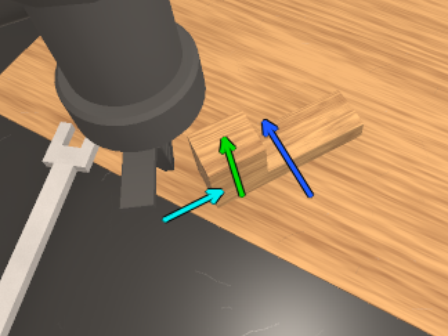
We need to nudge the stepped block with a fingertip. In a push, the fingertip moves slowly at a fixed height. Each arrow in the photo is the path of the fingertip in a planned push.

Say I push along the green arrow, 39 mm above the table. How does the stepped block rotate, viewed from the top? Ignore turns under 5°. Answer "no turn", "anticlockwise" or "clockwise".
clockwise
